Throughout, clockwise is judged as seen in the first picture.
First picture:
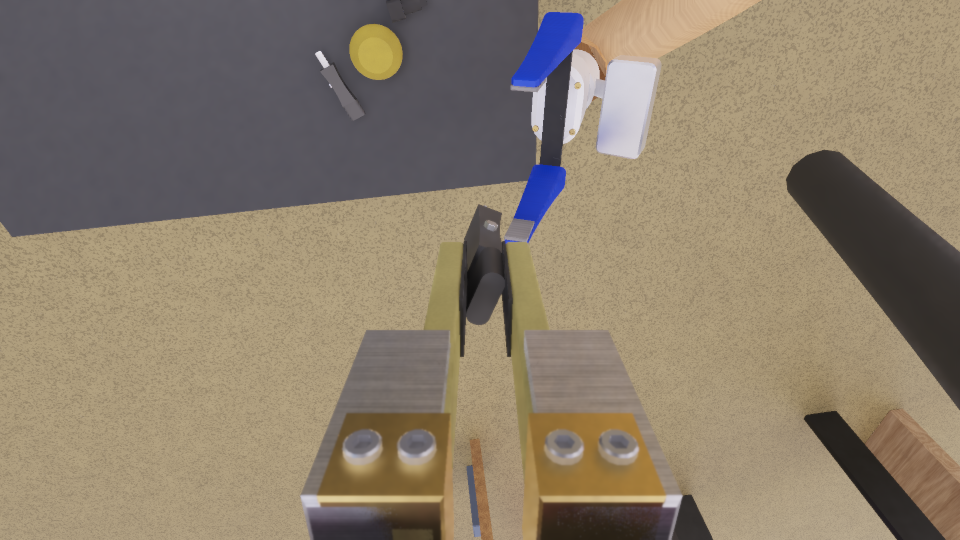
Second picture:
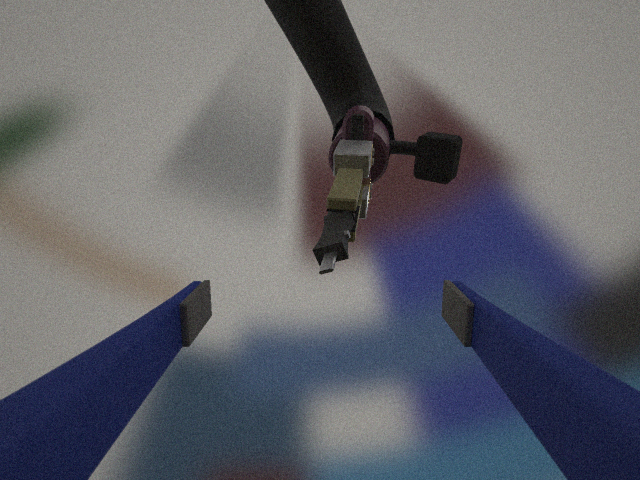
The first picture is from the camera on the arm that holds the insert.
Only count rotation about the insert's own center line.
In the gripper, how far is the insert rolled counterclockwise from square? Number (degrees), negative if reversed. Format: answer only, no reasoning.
-22
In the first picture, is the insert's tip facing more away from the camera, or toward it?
Away
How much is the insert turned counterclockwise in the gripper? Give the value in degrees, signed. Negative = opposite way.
-22
